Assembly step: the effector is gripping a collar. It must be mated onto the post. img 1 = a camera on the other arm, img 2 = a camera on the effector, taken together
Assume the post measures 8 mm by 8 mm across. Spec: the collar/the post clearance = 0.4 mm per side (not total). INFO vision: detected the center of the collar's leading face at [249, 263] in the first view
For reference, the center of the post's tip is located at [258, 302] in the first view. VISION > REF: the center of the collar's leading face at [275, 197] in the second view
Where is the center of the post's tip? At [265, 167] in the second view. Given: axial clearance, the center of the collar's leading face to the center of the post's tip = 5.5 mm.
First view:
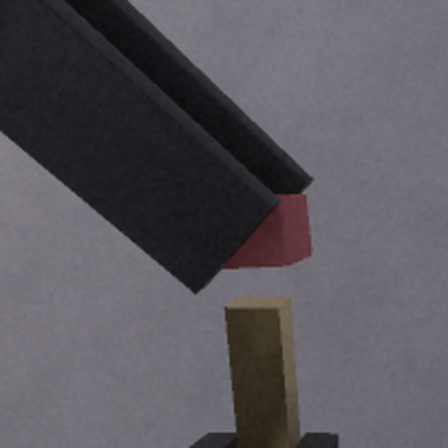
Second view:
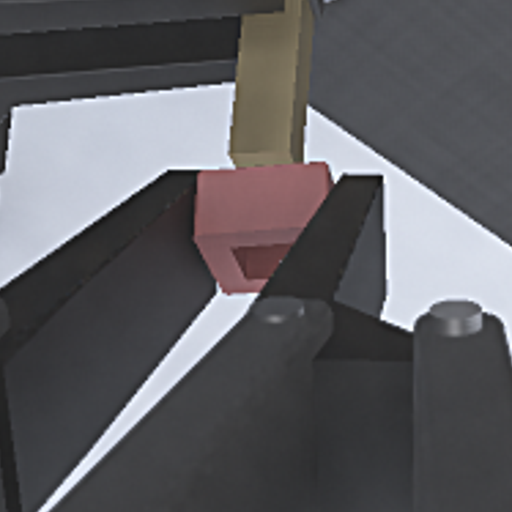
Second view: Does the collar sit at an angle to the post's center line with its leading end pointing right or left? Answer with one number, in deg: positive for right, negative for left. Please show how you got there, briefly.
Leading end at [275, 197]
10 mm back along its center line: [273, 265]
If it were straight, that would be at [269, 267]
The difference has a component of 3.6 px right
At about 8.15 px/mm, that's 3.6 / 8.15 = 0.4 mm
Its back end leans asin(0.4 / 10) = 2° that way, so its leading end points left
Final answer: -2
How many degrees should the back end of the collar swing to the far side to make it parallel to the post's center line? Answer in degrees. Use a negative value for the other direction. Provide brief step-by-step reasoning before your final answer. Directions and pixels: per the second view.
If it were straight, the collar would be seen about 63° from end-on
It's seen about 58° from end-on
Its back end leans 63 - 58 = 5° to the near side, so its leading end points to the far side
Final answer: 5
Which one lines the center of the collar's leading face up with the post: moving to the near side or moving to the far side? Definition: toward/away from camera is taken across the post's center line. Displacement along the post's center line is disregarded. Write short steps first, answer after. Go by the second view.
The second view: leading end at [275, 197], post at [265, 167]
The first view: leading end at [249, 263], post at [258, 302]
Let g be the gap along the axis, d the offset away from the second view's camera, and s the offset to the right in the second view
s ≈ 1.6 mm
In the second view it looks 3.8 mm out along the axis: 0.88 g + 0.48 d = 3.8
In the first view it looks -0.9 mm across the axis (right is positive): 0.87 d + 0.5 s = -0.9
Solving: g = 5.4 mm, d = -2.0 mm
Final answer: far side
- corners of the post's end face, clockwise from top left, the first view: [224, 307], [238, 296], [290, 297], [279, 307]
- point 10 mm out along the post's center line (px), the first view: [252, 234]
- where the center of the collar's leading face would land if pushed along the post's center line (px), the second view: [278, 161]
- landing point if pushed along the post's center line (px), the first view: [252, 299]
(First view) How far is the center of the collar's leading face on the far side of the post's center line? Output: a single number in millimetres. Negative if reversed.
2.4
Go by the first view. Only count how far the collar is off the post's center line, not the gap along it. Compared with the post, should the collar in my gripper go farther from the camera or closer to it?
It should go closer to the camera.
